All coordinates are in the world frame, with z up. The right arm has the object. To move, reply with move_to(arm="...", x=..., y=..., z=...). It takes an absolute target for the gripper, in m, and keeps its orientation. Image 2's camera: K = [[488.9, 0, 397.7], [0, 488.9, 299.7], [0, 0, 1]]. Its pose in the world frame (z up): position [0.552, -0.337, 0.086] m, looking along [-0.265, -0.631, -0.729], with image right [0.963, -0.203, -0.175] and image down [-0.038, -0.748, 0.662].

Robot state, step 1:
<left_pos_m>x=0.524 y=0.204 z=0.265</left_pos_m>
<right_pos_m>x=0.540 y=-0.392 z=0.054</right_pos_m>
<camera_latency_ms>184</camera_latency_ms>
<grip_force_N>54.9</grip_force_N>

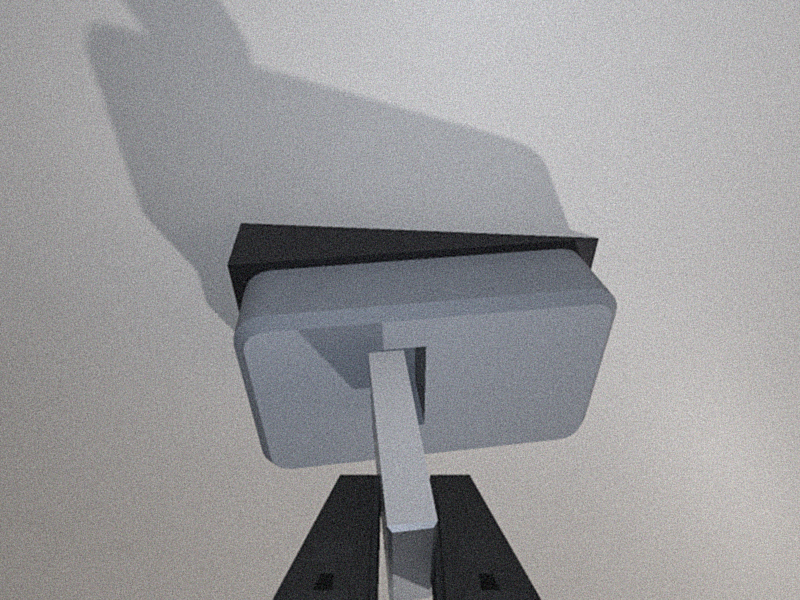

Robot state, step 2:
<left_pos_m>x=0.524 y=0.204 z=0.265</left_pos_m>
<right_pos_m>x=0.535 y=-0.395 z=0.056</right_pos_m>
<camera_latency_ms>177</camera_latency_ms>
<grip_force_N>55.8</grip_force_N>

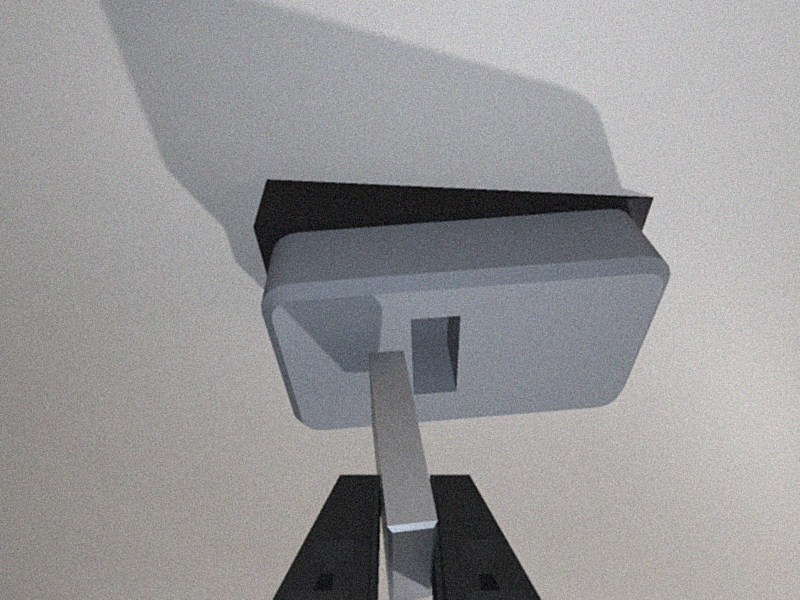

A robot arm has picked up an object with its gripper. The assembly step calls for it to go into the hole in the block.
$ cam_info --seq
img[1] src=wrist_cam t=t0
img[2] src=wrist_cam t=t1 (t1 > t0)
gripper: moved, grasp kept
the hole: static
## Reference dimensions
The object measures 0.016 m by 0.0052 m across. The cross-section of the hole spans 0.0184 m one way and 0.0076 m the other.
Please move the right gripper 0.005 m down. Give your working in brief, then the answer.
Now at x=0.535 y=-0.395 z=0.056
Move by x=0.000 y=0.000 z=-0.005
x: 0.535 + 0.000 = 0.535
y: -0.395 + 0.000 = -0.395
z: 0.056 - 0.005 = 0.051
Answer: move_to(arm="right", x=0.535, y=-0.395, z=0.051)

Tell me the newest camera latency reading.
177 ms
